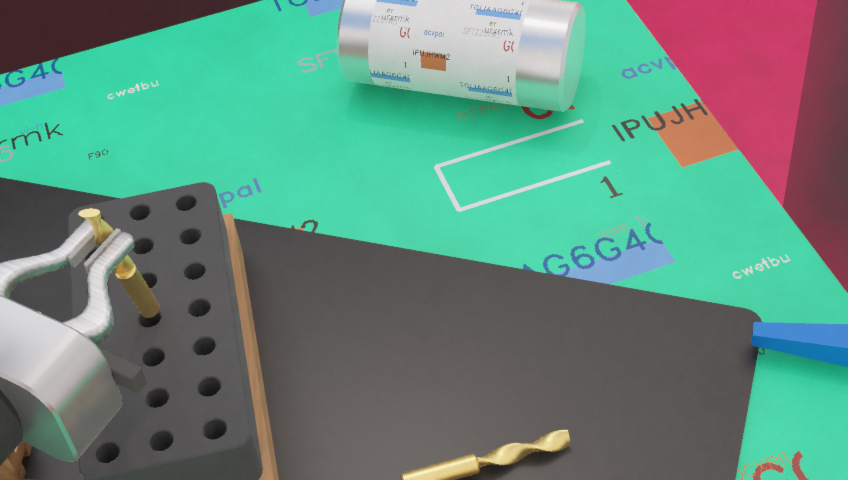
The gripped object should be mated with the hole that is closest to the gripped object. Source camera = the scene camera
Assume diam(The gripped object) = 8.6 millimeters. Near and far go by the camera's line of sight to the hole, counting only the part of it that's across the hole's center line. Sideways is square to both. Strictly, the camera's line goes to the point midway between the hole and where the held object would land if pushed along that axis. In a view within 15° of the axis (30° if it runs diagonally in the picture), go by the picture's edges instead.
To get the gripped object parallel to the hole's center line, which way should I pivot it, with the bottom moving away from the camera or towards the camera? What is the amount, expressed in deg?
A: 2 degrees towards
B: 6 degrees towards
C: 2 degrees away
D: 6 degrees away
B
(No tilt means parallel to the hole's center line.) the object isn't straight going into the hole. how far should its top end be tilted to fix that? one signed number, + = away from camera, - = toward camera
+6°
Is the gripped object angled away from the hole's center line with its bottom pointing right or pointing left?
right
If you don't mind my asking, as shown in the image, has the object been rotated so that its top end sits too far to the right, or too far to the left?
Its top end sits 7° too far to the left.
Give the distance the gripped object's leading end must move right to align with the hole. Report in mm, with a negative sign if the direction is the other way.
-2
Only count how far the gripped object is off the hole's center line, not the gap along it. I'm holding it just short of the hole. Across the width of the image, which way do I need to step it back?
To the left.
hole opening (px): [149, 317]
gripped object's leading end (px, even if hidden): [150, 310]
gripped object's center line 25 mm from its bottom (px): [131, 279]
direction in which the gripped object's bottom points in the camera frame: [0.15, 0.54, 0.83]
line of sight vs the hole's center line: 42 degrees
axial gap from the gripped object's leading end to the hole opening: 3 mm
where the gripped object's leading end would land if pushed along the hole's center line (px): [152, 314]
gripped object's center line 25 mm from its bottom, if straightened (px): [136, 271]
